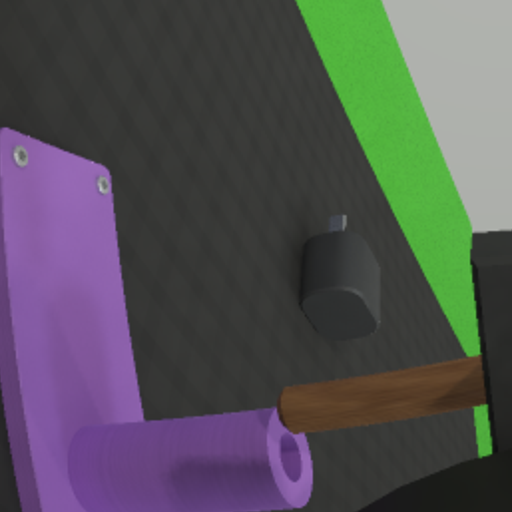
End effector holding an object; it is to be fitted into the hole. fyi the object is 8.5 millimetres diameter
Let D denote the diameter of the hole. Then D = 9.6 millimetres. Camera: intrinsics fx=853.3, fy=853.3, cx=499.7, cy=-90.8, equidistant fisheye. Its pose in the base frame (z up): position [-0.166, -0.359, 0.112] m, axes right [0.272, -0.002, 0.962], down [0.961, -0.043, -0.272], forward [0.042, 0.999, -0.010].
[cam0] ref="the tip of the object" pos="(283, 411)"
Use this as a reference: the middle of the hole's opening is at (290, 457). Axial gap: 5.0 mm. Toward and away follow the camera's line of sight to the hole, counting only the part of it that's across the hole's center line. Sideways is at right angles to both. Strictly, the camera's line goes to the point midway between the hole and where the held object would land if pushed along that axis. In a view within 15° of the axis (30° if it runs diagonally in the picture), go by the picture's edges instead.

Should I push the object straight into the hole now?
Not yet. Move the object 8.5 mm down in the image and 11.3 mm away from the camera. Then guide it straight in.
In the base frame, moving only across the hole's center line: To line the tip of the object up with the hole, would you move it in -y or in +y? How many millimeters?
+y, 4.5 mm
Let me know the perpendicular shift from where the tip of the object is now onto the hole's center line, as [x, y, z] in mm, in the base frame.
[13.4, 4.5, 0.0]
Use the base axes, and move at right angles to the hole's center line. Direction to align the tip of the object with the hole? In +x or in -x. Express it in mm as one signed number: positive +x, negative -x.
+13.4
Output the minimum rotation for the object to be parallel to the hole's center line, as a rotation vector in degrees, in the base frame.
[0, -1, 0]
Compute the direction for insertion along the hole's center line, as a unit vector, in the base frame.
[0.00, 0.00, -1.00]
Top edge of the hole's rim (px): (285, 432)
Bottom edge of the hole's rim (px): (295, 481)
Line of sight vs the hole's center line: 67°
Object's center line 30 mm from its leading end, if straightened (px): (453, 382)
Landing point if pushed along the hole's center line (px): (256, 414)
